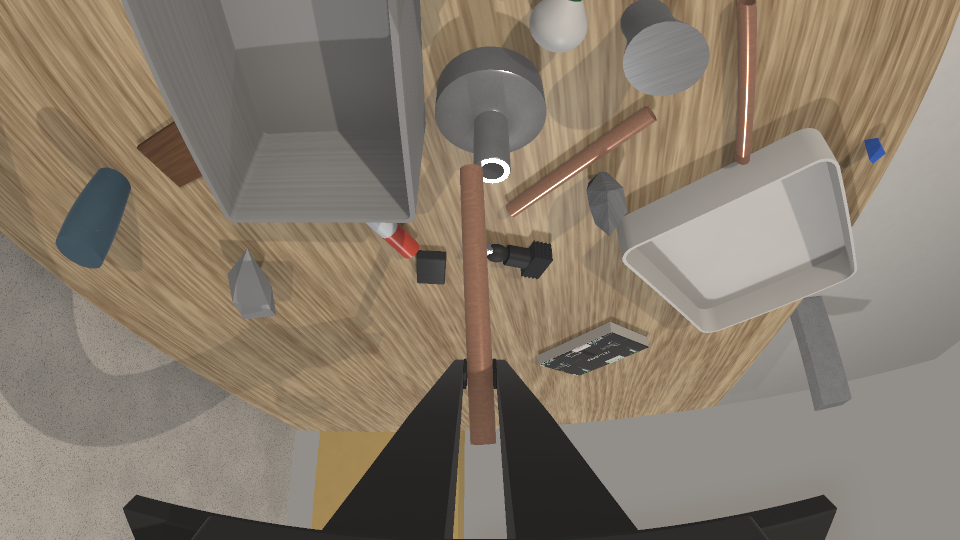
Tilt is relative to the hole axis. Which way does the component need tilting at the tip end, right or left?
Right
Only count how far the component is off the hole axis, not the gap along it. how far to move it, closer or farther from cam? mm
farther, 3 mm
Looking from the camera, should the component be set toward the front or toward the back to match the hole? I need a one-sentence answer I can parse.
It should be set toward the back.
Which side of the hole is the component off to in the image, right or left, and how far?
Left, 9 mm
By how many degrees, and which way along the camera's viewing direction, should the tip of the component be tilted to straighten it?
17.4° away from the camera
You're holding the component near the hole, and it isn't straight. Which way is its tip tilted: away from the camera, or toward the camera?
toward
